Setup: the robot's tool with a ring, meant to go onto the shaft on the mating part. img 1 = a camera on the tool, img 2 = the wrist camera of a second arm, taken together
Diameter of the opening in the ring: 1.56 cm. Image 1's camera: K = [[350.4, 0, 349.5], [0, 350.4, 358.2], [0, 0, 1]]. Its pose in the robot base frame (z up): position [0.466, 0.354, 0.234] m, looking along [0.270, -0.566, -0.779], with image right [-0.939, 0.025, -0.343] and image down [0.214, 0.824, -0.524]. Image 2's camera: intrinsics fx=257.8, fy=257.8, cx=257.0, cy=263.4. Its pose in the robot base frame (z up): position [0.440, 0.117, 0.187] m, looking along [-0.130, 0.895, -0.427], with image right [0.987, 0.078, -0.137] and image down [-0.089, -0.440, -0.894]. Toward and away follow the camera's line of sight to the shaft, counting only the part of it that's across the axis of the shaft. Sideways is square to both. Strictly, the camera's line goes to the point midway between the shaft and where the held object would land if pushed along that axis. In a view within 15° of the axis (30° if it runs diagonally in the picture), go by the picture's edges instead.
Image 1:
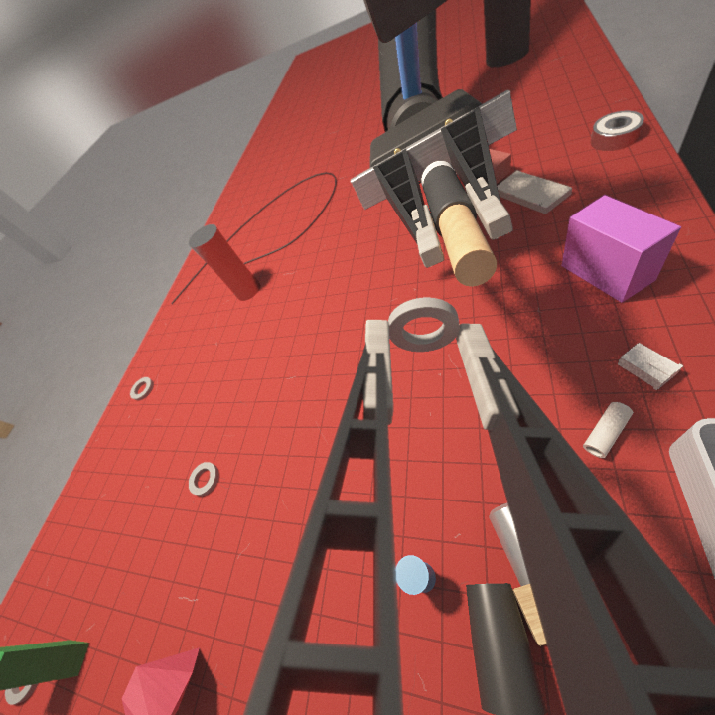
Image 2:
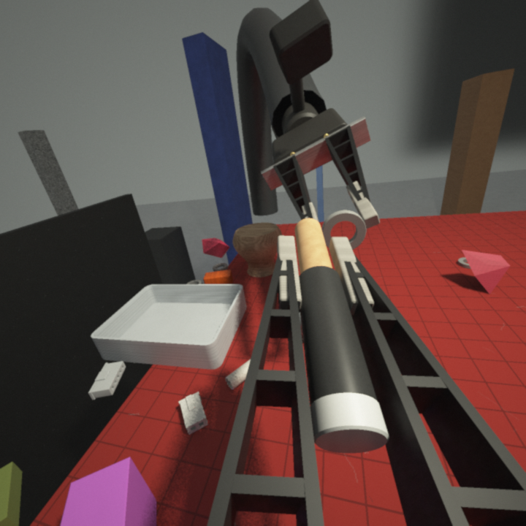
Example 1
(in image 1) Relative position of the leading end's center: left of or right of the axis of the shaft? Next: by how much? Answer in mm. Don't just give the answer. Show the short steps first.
Leading end at [422, 321], shaft at [475, 268]
Gap along the axis ≈ 8.8 mm
Pushed straight on, it lands at [420, 307]
Its miss has a component of 63.3 px left
Scale that way ≈ 2.79 px/mm
Offset = 63.3 / 2.79 = 22.7 mm
Answer: 22.7 mm left

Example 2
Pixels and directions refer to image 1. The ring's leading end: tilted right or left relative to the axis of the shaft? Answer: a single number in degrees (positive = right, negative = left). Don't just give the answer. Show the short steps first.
Leading end at [422, 321]
10 mm back along its center line: [424, 342]
If it were straight, that would be at [425, 338]
The difference has a component of 2.1 px left
At about 2.85 px/mm, that's 2.1 / 2.85 = 0.7 mm
Its rear end leans asin(0.7 / 10) = 4° that way, so its leading end points right
Answer: 4

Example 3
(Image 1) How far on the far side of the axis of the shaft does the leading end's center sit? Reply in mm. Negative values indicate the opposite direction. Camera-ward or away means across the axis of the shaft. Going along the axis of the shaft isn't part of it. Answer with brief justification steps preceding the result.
Image 1: leading end at [422, 321], shaft at [475, 268]
Image 2: leading end at [343, 233], shaft at [307, 229]
Let g be the gap along the axis, d the offset away from image 1's camera, and s the offset to the right in image 1
s ≈ -22.7 mm
In image 1 it looks 9.7 mm out along the axis: 0.54 g + 0.83 d + 0.13 s = 9.7
In image 2 it looks -6.8 mm out along the axis: 0.53 g - 0.83 d + 0.16 s = -6.8
Solving: g = 8.9 mm, d = 9.5 mm
Answer: 9.5

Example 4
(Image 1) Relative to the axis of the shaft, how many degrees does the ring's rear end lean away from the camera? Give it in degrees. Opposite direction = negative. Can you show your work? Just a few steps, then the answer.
Leading end at [422, 321]
10 mm back along its center line: [424, 342]
If it were straight, that would be at [425, 338]
The difference has a component of 3.9 px away from the camera
At about 2.12 px/mm, that's 3.9 / 2.12 = 1.8 mm
Its rear end leans asin(1.8 / 10) = 10° that way, so its leading end points toward the camera
Answer: 10
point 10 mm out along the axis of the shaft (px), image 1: [481, 283]
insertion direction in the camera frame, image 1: [0.05, -0.69, 0.72]
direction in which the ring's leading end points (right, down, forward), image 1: [0.05, -0.82, 0.58]
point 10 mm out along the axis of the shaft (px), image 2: [305, 220]
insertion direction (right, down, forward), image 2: [-0.05, 0.63, -0.78]
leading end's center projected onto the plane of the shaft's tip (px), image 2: [347, 241]

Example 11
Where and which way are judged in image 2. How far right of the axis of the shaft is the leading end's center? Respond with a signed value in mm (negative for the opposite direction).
18.7
